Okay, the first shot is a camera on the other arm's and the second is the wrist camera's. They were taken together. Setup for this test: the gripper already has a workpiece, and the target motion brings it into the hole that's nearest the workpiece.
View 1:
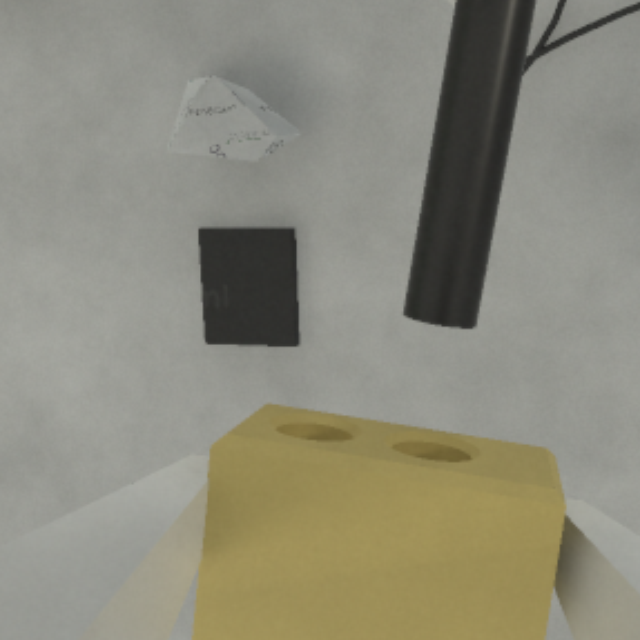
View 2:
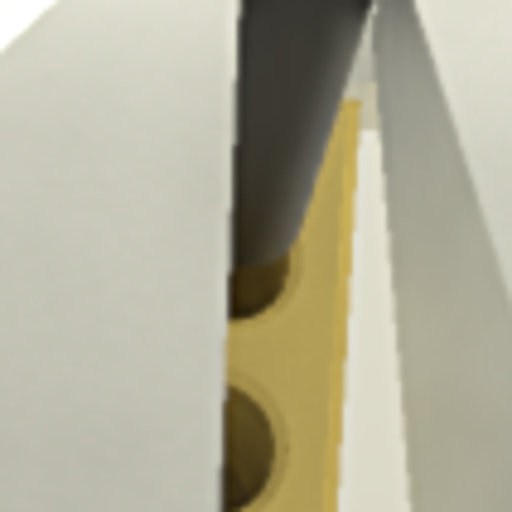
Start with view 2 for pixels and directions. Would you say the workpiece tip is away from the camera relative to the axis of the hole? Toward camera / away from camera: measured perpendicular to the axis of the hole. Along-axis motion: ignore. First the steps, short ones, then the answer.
View 2: tip at (247, 208), hole at (232, 256)
View 1: tip at (439, 320), hole at (432, 445)
Let g be the gap along the axis, d the offset away from view 2's camera, and s the offset to the right in view 2
s ≈ 0.5 mm
In view 2 it looks 5.2 mm out along the axis: 0.3 g + 0.95 d = 5.2
In view 1 it looks 21.2 mm out along the axis: 0.96 g - 0.05 d - 0.27 s = 21.2
Solving: g = 22.1 mm, d = -1.5 mm
Answer: no
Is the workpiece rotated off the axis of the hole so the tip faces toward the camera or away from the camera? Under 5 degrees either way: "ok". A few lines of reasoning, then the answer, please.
Tip at (247, 208)
30 mm back along its center line: (276, 91)
If it were straight, that would be at (270, 103)
The difference has a component of 13.1 px away from the camera
At about 9.93 px/mm, that's 13.1 / 9.93 = 1.3 mm
Its back end leans asin(1.3 / 30) = 2° that way, so its tip points toward the camera
Answer: ok
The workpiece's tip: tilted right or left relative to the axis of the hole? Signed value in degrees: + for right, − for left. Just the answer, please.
-1
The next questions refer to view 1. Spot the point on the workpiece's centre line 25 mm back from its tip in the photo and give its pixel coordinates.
(465, 172)
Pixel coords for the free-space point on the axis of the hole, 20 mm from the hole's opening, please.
(447, 333)
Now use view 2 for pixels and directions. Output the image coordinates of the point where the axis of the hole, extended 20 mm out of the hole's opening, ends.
(244, 199)
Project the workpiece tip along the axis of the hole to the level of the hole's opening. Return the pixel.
(233, 270)
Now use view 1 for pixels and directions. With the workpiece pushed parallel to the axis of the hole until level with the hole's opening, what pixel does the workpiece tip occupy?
(422, 444)
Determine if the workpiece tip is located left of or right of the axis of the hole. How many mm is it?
1.7 mm left
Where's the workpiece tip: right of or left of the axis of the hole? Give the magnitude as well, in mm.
1.7 mm left
